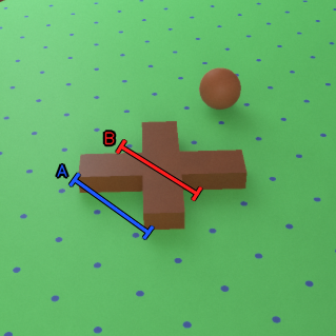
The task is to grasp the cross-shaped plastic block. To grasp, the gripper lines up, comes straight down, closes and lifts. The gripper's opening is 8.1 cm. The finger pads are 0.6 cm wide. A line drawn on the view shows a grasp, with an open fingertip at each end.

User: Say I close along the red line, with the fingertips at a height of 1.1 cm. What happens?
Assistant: It's held firmly, and lifts cleanly.
